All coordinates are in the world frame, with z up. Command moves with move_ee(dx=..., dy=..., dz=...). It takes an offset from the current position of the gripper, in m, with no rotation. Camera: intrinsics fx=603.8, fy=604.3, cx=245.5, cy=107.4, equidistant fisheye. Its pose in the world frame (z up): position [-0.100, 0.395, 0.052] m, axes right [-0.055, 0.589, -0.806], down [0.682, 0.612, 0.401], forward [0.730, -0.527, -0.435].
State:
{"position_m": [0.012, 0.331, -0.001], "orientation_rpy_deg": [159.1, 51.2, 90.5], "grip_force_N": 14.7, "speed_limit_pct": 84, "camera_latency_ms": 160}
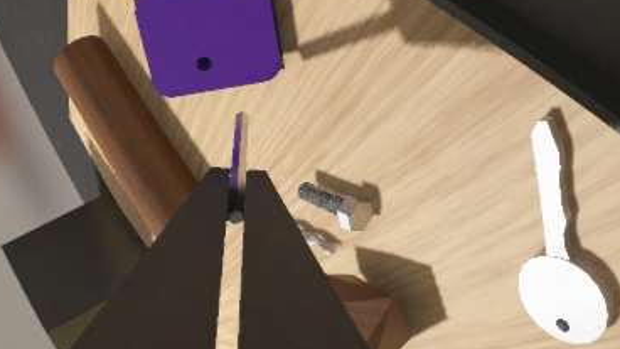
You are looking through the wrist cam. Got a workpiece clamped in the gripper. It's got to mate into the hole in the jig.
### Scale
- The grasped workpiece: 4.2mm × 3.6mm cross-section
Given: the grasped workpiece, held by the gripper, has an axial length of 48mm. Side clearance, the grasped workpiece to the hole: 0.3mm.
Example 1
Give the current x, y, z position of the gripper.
[0.012, 0.331, -0.001]
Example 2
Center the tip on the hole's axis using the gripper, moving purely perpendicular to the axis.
move_ee(dx=-0.014, dy=-0.010, dz=0.006)
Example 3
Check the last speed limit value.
84%
